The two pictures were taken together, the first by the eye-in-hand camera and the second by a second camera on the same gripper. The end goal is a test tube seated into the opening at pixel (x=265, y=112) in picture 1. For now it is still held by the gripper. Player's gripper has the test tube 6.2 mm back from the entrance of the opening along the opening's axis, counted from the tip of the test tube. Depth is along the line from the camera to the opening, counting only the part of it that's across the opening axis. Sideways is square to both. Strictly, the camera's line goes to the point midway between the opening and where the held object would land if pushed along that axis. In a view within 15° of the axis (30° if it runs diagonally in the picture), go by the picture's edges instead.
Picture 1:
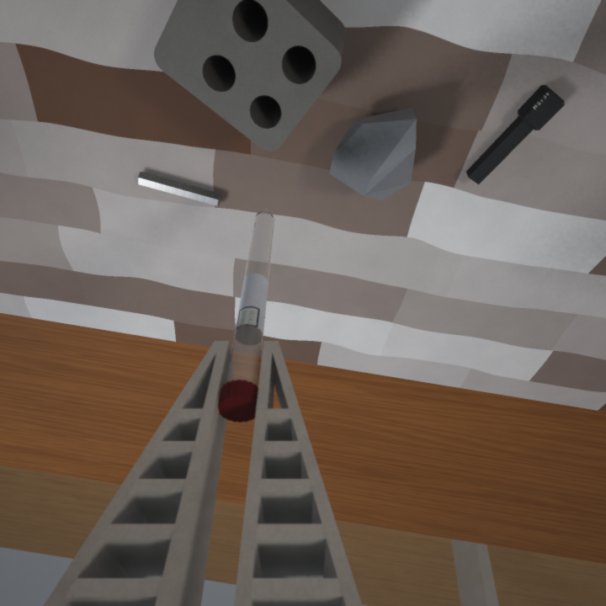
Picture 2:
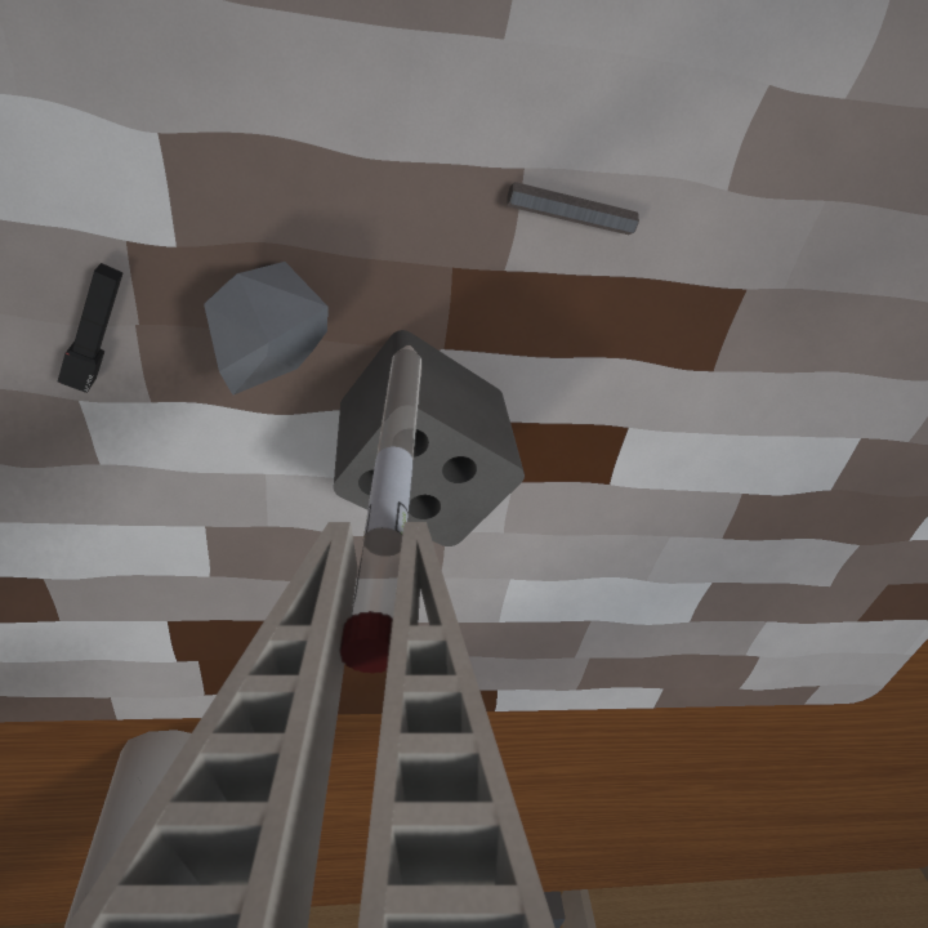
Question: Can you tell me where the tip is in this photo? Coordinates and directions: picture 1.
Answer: (265, 211)
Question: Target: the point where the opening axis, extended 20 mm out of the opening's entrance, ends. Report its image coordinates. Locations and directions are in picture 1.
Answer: (255, 132)
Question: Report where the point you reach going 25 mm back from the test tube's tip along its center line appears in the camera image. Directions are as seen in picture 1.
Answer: (261, 243)
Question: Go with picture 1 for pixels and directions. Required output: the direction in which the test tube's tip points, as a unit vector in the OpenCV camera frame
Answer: [0.00, -0.65, 0.76]
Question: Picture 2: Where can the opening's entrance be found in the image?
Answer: (410, 443)
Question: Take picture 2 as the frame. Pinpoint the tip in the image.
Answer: (408, 348)
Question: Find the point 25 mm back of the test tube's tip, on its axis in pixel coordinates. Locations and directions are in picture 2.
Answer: (402, 398)
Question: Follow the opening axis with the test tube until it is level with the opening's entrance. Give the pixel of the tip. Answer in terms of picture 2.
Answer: (407, 338)
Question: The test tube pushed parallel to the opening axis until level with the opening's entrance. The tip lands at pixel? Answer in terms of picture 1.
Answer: (268, 204)
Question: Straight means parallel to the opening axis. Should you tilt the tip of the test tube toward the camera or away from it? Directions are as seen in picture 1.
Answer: toward
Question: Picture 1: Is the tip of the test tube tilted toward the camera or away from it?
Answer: away
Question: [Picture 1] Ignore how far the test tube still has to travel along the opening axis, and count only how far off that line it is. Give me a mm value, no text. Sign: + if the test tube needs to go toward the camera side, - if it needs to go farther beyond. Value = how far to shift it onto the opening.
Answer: 35.6
